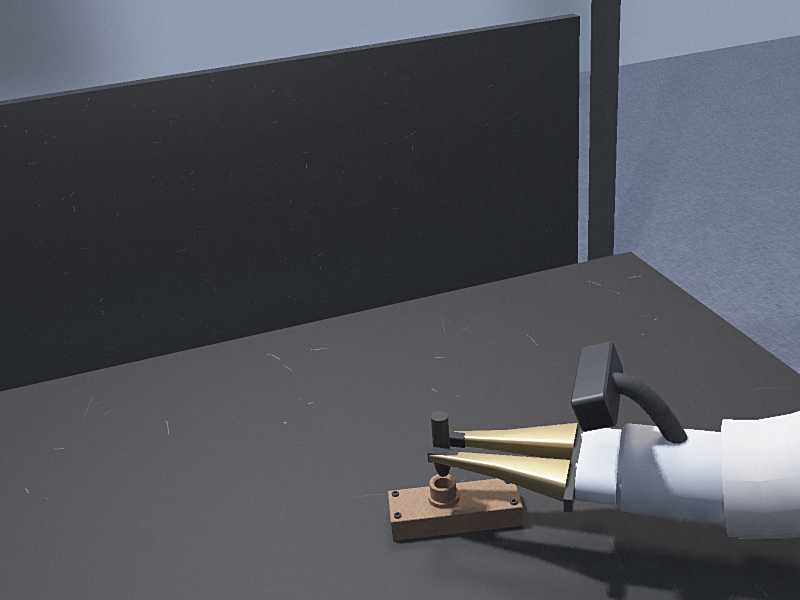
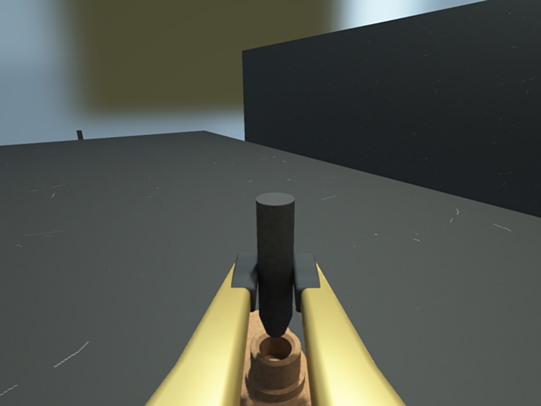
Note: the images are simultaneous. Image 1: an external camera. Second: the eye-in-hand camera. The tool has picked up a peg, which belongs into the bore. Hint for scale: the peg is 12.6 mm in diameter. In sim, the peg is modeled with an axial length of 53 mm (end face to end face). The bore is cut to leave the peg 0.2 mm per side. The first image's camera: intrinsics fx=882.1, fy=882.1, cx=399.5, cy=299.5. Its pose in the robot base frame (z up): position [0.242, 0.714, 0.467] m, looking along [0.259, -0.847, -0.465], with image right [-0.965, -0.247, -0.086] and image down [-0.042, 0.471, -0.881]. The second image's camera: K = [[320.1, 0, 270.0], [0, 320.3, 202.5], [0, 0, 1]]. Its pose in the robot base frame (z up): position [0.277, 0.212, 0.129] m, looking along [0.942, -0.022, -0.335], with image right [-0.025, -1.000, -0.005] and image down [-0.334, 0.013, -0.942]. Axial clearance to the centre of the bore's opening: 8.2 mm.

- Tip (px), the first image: (443, 473)
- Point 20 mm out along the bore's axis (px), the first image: (440, 460)
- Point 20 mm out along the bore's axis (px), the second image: (275, 302)
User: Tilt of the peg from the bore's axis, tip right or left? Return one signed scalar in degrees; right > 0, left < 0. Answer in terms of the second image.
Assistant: 0
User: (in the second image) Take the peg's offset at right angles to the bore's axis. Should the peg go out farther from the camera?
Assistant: Yes
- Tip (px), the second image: (275, 329)
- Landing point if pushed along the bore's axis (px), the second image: (275, 347)
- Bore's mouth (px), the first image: (442, 481)
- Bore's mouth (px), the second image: (275, 344)
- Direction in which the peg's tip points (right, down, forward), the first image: [0.08, 0.88, 0.47]
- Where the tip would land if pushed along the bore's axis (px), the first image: (444, 482)
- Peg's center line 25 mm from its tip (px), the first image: (441, 446)
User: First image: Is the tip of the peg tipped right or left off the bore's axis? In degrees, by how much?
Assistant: 1 degree left
